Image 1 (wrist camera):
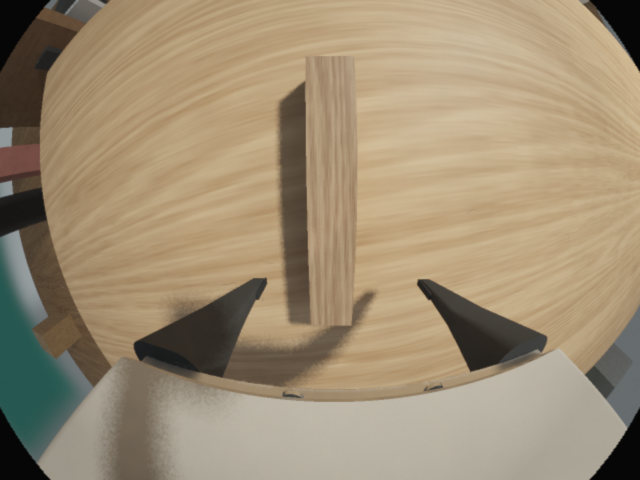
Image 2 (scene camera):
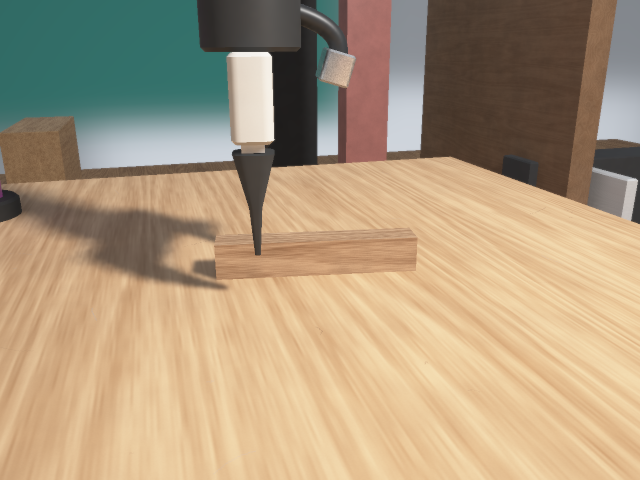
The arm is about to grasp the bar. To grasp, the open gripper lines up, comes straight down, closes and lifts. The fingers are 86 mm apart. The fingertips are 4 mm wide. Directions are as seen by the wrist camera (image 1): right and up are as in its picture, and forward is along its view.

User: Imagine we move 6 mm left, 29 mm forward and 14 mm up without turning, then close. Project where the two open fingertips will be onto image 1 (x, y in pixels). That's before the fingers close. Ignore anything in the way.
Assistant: [268, 253] and [392, 254]

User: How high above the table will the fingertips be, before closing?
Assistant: 3 mm

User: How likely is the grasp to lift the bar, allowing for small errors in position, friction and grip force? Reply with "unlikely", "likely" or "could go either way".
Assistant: likely
